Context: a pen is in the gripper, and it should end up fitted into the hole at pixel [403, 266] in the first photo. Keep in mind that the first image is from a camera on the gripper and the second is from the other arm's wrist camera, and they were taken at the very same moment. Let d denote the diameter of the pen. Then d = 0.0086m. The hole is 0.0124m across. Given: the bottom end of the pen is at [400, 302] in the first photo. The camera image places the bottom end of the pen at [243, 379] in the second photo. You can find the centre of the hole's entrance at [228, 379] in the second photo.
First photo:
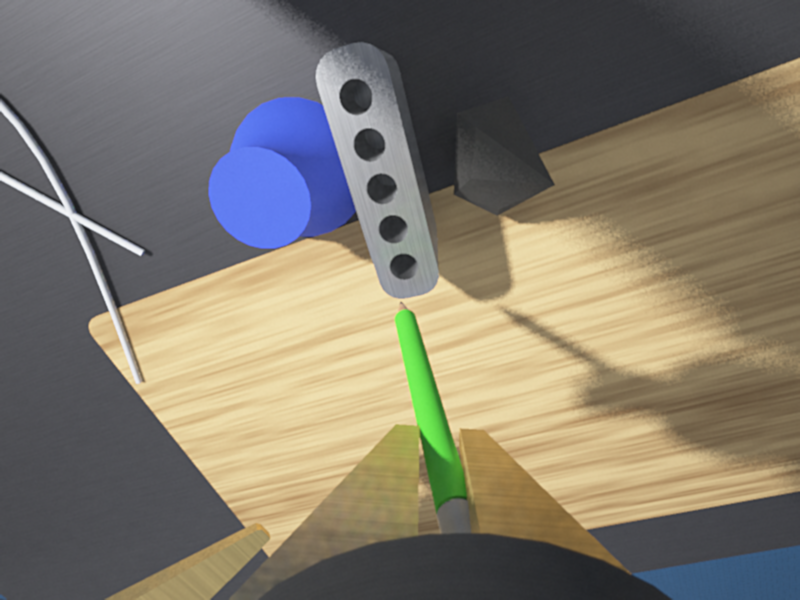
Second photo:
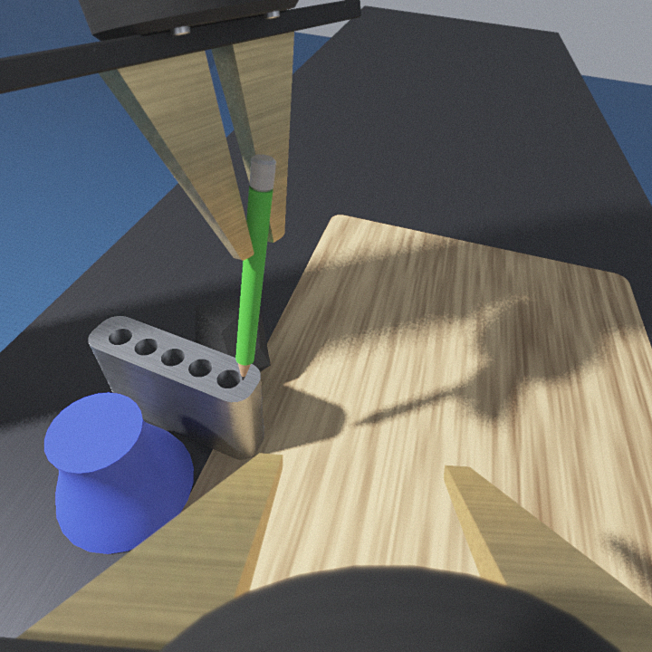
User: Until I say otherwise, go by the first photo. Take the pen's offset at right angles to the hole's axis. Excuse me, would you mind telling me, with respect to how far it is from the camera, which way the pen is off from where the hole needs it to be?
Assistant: Too far from the camera
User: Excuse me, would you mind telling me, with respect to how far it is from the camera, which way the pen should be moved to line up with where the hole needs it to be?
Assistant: Nearer the camera
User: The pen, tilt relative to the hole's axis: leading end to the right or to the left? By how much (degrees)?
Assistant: left, 10°
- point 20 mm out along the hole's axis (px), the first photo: [401, 286]
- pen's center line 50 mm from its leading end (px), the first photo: [419, 374]
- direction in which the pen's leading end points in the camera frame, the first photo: [-0.12, -0.45, 0.89]
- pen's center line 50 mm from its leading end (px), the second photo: [250, 297]
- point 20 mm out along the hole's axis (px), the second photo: [225, 354]
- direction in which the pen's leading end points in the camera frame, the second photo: [-0.18, 0.78, 0.60]
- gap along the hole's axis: 10.3 mm
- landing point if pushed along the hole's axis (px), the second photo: [244, 391]
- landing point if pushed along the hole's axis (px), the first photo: [402, 291]
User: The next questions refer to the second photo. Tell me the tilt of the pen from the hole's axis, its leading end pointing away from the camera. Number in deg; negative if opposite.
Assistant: -6
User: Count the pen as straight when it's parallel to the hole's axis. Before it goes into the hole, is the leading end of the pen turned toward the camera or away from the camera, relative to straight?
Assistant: toward
